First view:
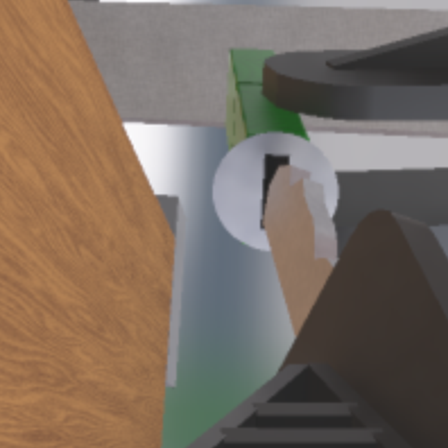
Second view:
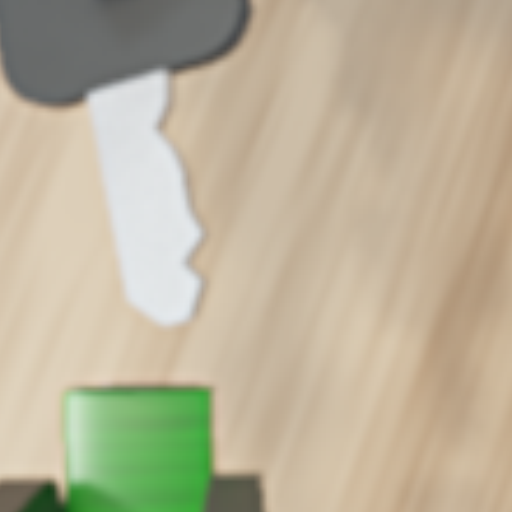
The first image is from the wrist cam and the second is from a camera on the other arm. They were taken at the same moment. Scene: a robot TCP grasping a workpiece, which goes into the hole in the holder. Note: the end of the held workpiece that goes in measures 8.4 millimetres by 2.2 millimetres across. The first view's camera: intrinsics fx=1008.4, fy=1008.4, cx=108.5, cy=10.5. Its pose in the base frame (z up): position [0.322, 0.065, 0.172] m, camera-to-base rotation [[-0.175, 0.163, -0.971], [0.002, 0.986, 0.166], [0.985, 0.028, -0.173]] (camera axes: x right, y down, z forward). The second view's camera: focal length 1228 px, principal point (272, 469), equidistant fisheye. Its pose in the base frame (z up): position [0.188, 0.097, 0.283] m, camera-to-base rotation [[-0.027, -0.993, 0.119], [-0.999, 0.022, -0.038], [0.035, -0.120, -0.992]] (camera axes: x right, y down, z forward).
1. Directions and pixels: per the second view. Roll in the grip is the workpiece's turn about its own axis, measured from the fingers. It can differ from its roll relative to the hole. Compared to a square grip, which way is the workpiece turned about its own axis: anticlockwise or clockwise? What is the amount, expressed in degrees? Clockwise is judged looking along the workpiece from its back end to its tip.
clockwise, 19°
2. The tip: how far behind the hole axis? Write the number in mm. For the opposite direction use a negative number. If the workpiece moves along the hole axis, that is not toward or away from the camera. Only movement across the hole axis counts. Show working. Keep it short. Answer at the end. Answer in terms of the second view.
The second view: tip at (179, 321), hole at (140, 391)
The first view: tip at (283, 179), hole at (275, 192)
Let g be the gap along the axis, d the offset away from the second view's camera, and s the offset to the right in the second view
s ≈ 3.8 mm
In the second view it looks 6.4 mm out along the axis: 1.0 g - 0.09 d = 6.4
In the first view it looks 1.2 mm across the axis (right is positive): -0.98 d + 0.2 s = 1.2
Solving: g = 6.4 mm, d = -0.4 mm
So: -0.4
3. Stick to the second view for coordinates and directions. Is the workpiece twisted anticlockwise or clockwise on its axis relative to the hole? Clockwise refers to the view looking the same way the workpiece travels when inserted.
clockwise
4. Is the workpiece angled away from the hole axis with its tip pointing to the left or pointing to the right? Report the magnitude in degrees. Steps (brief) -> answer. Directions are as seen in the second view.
Tip at (179, 321)
30 mm back along its center line: (119, 18)
If it were straight, that would be at (176, 20)
The difference has a component of 57.5 px to the left
At about 10.35 px/mm, that's 57.5 / 10.35 = 5.6 mm
Its back end leans asin(5.6 / 30) = 11° that way, so its tip points to the right
So: right, 11°
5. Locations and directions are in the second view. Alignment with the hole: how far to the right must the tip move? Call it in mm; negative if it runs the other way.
-3.8
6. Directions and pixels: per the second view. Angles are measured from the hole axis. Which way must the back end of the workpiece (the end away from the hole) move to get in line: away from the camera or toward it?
Away from the camera
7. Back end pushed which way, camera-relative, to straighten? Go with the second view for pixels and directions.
Away from the camera.
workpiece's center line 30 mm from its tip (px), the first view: (347, 364)
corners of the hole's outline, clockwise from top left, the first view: (264, 153), (290, 155), (285, 230), (260, 228)
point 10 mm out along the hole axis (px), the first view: (283, 224)
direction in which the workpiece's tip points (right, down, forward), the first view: [-0.01, -0.34, 0.94]
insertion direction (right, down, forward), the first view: [0.08, -0.17, 0.98]
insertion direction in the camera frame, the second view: [0.02, 1.00, -0.02]
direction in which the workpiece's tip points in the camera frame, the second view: [0.20, 0.98, 0.07]
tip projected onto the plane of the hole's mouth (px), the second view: (181, 389)
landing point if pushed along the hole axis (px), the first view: (278, 160)
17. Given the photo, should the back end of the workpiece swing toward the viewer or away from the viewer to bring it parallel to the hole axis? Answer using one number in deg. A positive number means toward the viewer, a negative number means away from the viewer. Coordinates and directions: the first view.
11
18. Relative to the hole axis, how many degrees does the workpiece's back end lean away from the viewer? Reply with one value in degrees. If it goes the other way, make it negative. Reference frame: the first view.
11
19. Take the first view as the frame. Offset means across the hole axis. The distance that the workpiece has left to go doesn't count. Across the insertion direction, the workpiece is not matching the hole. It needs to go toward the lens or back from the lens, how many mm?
Back from the lens, 3.6 mm.
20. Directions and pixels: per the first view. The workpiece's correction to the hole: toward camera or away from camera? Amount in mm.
Away from camera, 3.6 mm.
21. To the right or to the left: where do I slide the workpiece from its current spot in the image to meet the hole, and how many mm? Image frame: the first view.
To the left, 1.3 mm
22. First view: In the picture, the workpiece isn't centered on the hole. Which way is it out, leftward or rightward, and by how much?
Rightward, 1.3 mm
